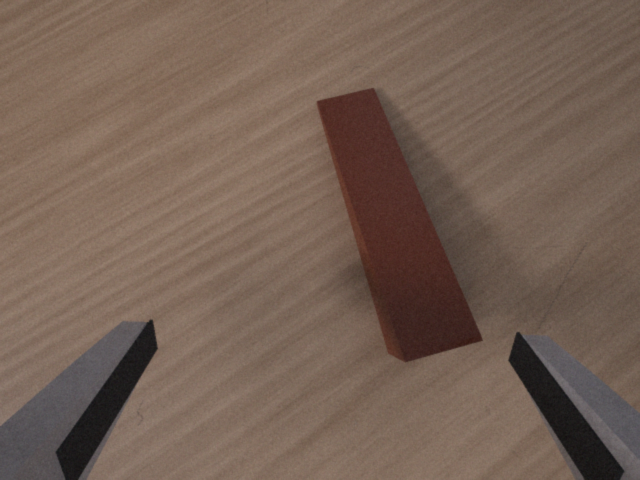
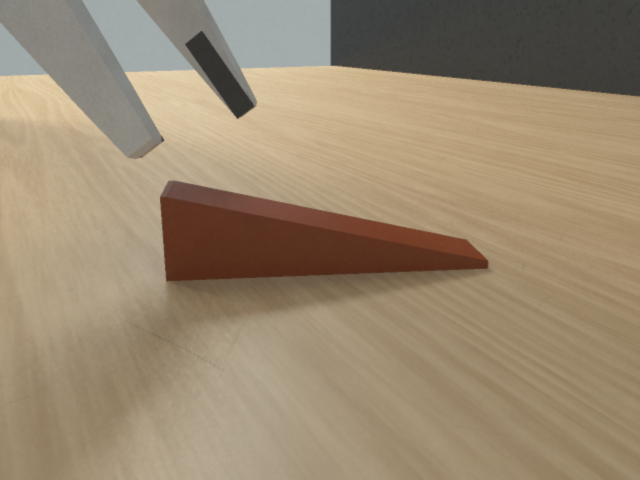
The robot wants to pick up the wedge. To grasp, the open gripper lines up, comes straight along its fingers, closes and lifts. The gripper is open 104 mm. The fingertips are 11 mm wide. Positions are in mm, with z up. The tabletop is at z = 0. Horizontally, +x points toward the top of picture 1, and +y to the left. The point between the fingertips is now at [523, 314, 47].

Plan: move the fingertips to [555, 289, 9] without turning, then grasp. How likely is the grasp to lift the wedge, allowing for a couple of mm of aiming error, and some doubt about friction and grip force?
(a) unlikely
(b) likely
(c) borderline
b

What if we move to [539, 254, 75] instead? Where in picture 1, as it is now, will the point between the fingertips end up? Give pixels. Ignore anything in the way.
[599, 271]
